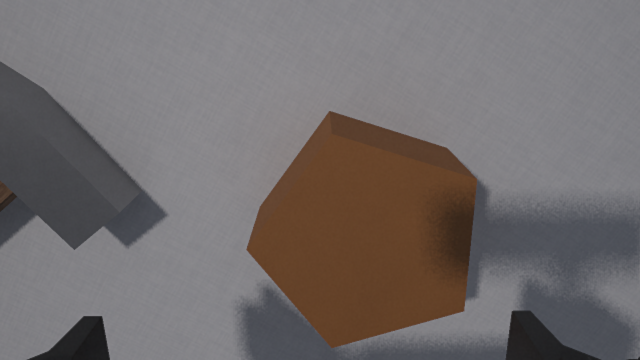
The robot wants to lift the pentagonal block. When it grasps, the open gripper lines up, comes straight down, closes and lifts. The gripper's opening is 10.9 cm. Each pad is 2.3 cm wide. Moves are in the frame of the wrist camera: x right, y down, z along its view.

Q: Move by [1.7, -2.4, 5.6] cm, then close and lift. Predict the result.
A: It's held firmly, and lifts cleanly.

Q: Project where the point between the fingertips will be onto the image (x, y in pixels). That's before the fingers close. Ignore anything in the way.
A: [355, 237]

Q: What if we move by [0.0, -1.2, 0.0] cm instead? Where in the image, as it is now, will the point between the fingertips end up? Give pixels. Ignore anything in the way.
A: [307, 307]

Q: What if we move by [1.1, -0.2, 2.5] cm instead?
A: [343, 318]
